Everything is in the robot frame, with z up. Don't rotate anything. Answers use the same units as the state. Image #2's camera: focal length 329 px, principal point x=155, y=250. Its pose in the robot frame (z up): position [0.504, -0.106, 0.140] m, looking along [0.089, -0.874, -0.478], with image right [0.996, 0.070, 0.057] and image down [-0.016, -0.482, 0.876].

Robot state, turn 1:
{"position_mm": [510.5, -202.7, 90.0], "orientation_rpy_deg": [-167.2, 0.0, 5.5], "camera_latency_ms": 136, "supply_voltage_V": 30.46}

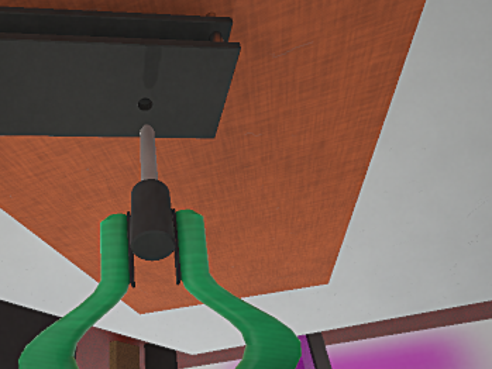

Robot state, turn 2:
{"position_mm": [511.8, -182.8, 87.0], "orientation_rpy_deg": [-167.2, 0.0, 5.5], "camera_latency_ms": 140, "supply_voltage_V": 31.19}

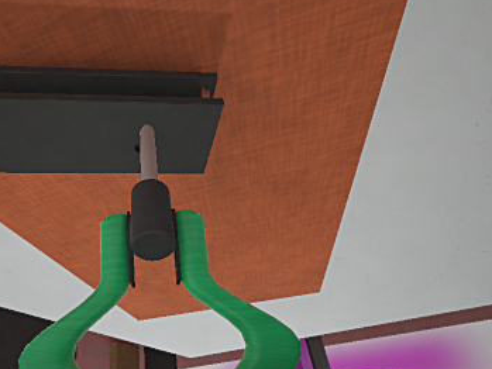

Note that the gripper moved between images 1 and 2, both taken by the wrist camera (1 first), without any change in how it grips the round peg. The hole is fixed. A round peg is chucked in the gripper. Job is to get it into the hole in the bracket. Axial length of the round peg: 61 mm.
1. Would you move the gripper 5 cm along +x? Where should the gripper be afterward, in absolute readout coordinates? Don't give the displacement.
[561.8, -182.8, 87.0]

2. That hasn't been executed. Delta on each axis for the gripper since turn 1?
[1.3, 19.9, -3.0]

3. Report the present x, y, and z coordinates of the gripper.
[511.8, -182.8, 87.0]
